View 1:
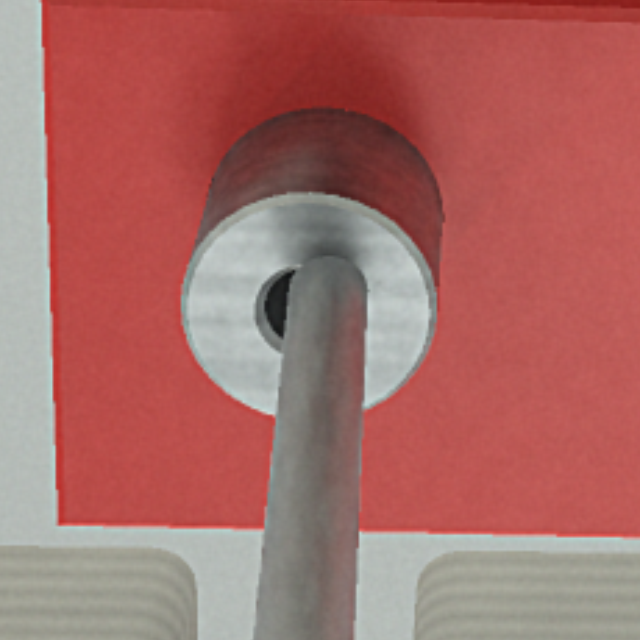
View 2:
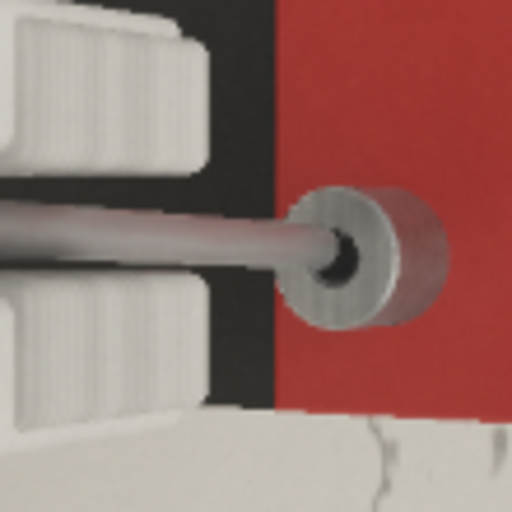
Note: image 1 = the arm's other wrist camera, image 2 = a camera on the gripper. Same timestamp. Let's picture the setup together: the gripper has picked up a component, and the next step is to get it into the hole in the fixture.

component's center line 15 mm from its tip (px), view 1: [316, 461]
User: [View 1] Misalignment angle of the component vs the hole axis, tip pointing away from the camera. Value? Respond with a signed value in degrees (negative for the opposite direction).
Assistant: -1
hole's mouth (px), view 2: [332, 258]
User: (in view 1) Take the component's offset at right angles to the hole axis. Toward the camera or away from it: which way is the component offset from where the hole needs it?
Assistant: Toward
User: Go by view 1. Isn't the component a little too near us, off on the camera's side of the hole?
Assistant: Yes
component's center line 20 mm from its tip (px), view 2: [207, 240]
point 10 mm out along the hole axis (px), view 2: [278, 260]
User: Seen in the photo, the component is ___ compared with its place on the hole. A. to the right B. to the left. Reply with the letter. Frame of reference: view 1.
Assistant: A
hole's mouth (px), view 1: [308, 312]
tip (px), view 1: [328, 291]
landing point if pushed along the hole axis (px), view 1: [328, 288]
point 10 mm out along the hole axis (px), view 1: [291, 416]
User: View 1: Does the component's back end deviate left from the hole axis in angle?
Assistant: no
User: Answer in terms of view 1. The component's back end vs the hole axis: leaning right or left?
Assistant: right
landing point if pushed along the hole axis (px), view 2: [319, 247]
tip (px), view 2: [318, 247]
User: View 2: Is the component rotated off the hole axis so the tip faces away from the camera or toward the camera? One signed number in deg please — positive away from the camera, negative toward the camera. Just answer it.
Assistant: 2
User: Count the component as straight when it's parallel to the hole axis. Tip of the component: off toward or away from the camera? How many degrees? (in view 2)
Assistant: Away, 2°
